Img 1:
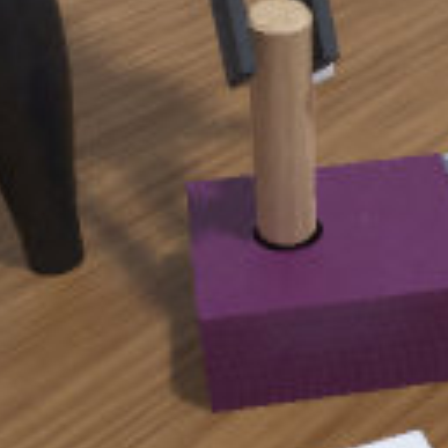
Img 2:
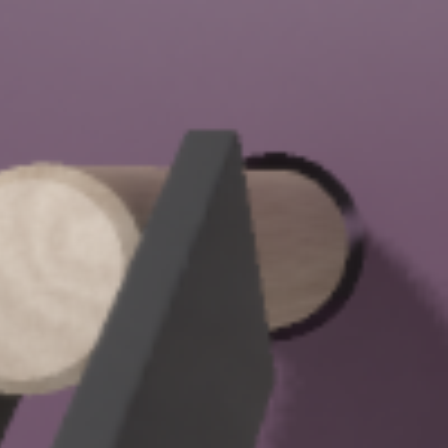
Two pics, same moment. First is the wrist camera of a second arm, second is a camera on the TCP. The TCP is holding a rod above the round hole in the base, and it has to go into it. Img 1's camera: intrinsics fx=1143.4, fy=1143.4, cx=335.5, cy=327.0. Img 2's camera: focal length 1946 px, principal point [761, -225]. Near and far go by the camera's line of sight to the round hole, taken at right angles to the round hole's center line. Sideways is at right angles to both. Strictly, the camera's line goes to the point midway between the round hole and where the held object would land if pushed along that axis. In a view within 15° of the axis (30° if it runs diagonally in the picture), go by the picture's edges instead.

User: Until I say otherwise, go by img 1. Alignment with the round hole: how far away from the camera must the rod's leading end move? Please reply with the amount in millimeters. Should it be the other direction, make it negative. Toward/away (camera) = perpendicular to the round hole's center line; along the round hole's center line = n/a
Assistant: 0.1
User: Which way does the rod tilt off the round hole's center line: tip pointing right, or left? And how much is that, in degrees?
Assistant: Left, 2°
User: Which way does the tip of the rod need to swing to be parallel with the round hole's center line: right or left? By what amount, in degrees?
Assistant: Right, 2°
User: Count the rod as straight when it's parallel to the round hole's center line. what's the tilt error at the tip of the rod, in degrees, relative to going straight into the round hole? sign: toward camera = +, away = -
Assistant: -7°
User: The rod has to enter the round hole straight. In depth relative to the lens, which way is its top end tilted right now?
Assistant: Toward the lens
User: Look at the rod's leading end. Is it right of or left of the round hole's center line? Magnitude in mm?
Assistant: Left, 0.3 mm
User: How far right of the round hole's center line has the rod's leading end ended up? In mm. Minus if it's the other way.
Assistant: -0.3
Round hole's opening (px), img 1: [288, 231]
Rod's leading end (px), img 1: [286, 229]
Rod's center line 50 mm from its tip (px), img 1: [280, 54]
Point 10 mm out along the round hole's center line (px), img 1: [285, 197]
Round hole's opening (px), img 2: [272, 246]
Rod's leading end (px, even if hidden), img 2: [273, 247]
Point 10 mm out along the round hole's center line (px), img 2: [244, 264]
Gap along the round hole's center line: 0.9 mm
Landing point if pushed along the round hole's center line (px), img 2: [275, 246]
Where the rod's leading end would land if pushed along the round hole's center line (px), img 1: [287, 232]
